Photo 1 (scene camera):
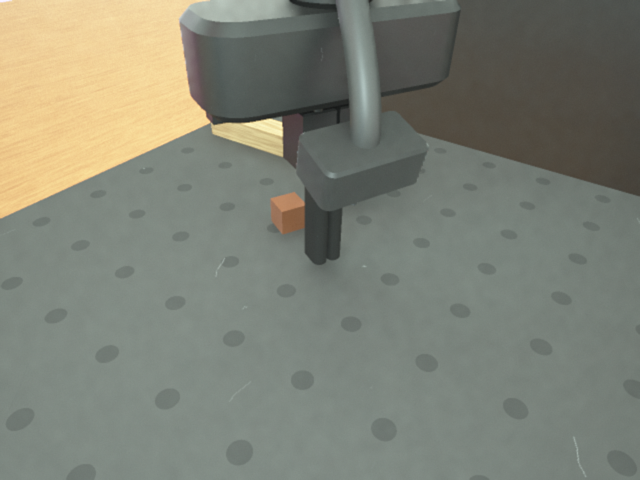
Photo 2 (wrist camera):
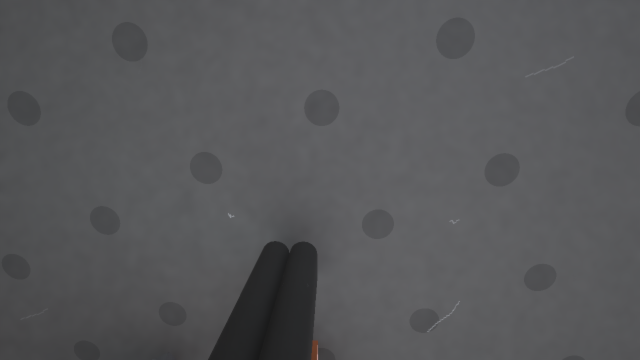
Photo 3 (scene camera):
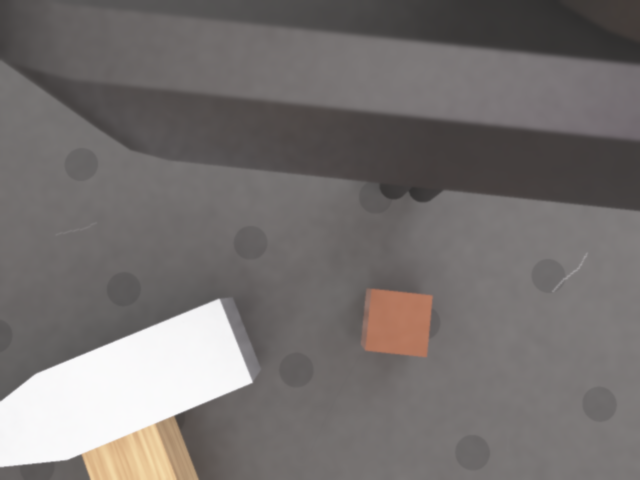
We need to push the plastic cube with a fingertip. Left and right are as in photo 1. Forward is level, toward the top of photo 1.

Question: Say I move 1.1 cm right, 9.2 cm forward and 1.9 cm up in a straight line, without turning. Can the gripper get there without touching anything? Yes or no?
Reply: No
